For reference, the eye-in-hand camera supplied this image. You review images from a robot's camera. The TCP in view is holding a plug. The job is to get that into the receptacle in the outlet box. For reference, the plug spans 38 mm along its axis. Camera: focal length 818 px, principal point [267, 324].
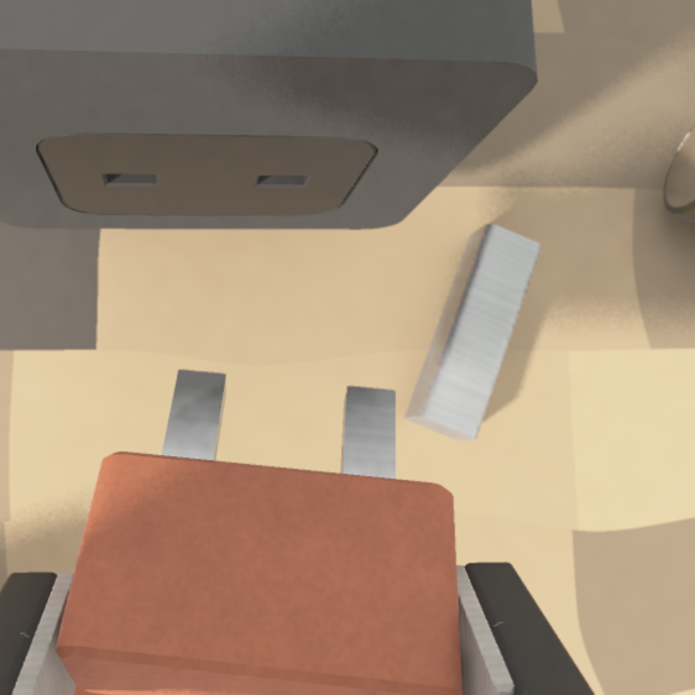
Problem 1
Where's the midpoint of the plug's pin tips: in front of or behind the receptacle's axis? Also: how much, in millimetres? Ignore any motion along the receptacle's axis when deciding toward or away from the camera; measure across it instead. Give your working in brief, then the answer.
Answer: Leading end at [286, 385], receptacle at [207, 181]
Gap along the axis ≈ 30.5 mm
Pushed straight in, it lands at [279, 163]
Its miss has a component of 16.4 px toward the viewer
Scale that way ≈ 2.33 px/mm
Offset = 16.4 / 2.33 = 7.0 mm
=> In front, 7.0 mm
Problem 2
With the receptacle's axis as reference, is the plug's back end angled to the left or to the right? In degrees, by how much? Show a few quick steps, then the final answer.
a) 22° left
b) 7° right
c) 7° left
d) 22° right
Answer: Leading end at [286, 385]
30 mm back along its center line: [263, 613]
If it were straight, that would be at [292, 622]
The difference has a component of 33.1 px to the left
At about 8.46 px/mm, that's 33.1 / 8.46 = 3.9 mm
Its back end leans asin(3.9 / 30) = 7° that way, so its leading end points to the right
=> c
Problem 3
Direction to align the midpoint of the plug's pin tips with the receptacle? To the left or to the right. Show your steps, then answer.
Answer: Leading end at [286, 385], receptacle at [207, 181]
Gap along the axis ≈ 30.5 mm
Pushed straight in, it lands at [279, 163]
Its miss has a component of 72.1 px to the right
Scale that way ≈ 7.07 px/mm
Offset = 72.1 / 7.07 = 10.2 mm
=> Left
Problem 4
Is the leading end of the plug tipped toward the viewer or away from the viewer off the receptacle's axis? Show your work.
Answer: If it were straight, the plug would be seen about 86° from end-on
It's seen about 57° from end-on
Its back end leans 86 - 57 = 29° toward the viewer, so its leading end points away from the viewer
=> Away
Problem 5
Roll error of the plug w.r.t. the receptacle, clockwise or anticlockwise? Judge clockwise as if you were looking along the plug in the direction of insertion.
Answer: Anticlockwise
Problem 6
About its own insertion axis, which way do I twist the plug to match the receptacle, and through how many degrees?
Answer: Clockwise, through 6 degrees.
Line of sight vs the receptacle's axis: 72°
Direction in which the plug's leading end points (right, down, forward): [0.10, -0.79, 0.61]
